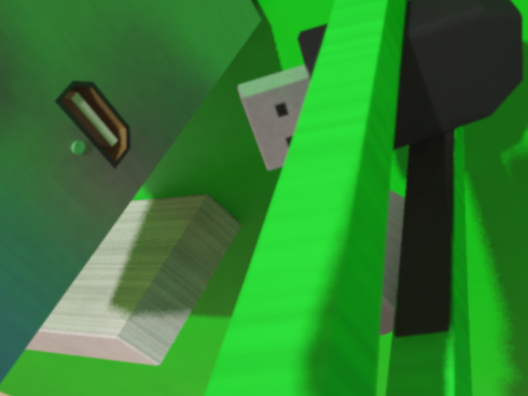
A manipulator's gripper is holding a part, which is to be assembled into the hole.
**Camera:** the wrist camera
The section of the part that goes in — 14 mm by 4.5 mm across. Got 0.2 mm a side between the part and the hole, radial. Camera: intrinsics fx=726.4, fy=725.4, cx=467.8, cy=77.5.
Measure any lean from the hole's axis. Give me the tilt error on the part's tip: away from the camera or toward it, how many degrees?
Toward the camera, 34°

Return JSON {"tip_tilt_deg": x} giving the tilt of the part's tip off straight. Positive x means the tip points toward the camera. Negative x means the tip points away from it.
{"tip_tilt_deg": 34}

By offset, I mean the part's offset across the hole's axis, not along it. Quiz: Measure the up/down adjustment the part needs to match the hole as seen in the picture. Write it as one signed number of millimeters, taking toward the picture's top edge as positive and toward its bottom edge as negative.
-1.9 mm

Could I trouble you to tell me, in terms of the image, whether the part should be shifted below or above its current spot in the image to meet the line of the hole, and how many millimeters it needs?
Below, 1.9 mm

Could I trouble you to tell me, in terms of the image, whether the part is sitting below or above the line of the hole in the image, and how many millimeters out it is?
Above, 1.9 mm

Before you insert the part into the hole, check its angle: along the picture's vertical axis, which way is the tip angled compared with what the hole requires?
Down

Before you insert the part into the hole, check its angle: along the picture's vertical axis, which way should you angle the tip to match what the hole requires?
Up

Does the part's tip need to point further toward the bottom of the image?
No

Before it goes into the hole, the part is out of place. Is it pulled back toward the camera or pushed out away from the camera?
Pulled back
